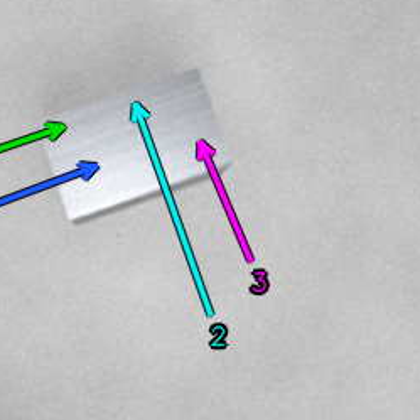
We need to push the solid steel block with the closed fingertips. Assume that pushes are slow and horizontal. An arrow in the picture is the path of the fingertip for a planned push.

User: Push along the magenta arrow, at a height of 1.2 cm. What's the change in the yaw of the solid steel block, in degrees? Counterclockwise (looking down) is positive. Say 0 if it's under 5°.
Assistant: 24

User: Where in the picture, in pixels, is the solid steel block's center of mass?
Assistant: (134, 150)

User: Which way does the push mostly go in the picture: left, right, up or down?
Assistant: up

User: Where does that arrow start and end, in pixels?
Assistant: From (250, 260) to (200, 143)
